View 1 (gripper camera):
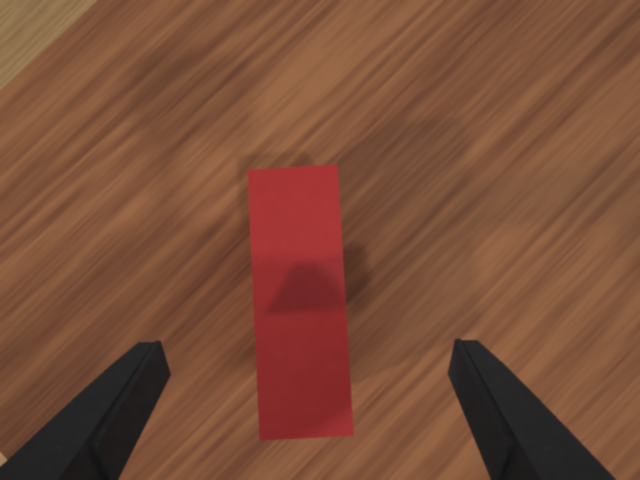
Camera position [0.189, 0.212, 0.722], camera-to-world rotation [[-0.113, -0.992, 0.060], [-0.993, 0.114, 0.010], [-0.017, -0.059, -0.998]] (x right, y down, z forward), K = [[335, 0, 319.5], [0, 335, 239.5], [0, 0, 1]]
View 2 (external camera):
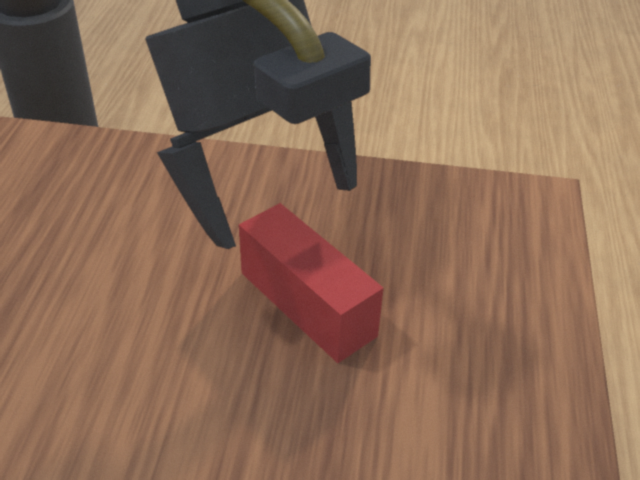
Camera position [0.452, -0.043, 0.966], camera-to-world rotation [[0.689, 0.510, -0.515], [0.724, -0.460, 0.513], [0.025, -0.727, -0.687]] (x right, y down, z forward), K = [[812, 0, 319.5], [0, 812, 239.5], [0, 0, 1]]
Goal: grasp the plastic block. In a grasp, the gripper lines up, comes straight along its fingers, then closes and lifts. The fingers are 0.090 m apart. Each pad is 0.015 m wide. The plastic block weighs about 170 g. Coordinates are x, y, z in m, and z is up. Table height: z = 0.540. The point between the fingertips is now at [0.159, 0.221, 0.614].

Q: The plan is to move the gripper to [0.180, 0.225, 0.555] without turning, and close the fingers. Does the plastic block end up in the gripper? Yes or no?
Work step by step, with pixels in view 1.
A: Open fingertips: [211, 281] and [392, 279]
Their height above the table: 0.015 m
Way in: clear.
The fingers overlap it by 0.043 m from their tips.
Width at the pads: 0.036 m
Once gripped, the pads press on it head-on.
Weight: about 170 g
Center of mass: [303, 293]
The pads can hold that.
Answer: Yes

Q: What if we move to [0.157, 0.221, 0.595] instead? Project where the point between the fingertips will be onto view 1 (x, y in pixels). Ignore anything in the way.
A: [310, 347]
